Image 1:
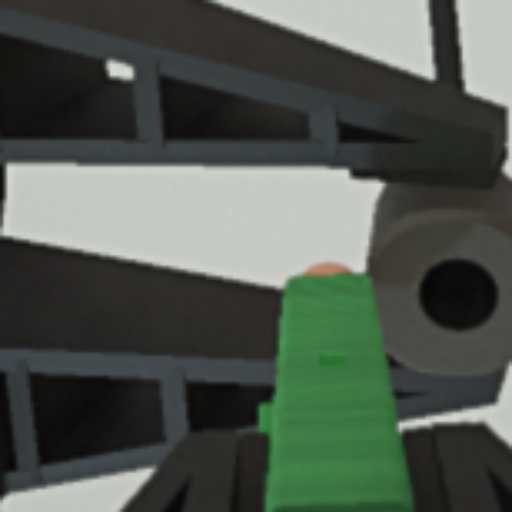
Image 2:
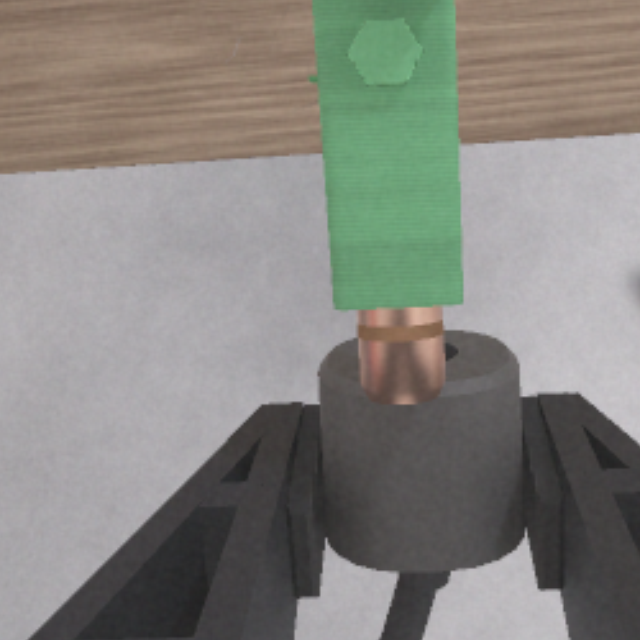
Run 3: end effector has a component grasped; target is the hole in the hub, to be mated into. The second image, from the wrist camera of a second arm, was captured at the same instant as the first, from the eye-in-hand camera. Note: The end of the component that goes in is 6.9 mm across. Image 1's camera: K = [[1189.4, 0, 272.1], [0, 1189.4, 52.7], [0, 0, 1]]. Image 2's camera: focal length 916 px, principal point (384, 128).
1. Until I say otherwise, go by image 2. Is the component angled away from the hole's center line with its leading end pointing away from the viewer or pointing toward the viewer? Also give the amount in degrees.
6.8° toward
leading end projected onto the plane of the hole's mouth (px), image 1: (328, 285)
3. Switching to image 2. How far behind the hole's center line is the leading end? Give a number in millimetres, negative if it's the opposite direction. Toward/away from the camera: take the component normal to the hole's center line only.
-13
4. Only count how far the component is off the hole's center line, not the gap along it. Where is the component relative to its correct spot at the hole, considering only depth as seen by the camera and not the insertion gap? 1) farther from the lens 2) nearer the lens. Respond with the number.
2
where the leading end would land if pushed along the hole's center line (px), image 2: (404, 402)
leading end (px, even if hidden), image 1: (328, 287)
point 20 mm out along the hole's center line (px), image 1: (460, 400)
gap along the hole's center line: 0 mm
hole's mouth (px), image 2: (414, 352)
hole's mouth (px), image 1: (458, 295)
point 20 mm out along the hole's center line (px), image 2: (405, 141)
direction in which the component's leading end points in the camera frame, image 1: [0.02, -0.25, 0.97]
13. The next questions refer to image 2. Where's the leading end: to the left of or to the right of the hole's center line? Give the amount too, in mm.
1 mm left
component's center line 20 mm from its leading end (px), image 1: (333, 388)
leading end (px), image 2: (403, 396)
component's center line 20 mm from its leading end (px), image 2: (391, 147)
